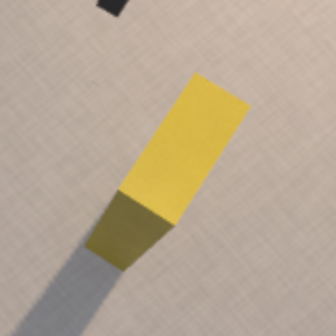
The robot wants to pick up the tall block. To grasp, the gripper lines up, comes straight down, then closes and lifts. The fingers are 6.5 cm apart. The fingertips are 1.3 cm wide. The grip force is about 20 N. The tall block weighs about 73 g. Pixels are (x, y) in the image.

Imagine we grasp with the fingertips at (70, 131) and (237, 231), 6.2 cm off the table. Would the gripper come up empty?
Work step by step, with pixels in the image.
Way in: clear.
The fingers overlap it by 3.3 cm from their tips.
Width at the pads: 1.9 cm
Once gripped, the pads press on it head-on.
Weight: about 73 g
Center of mass: (153, 187), 0.3 cm horizontally from the middle of where it's gripped
The pads can hold that.
Answer: No
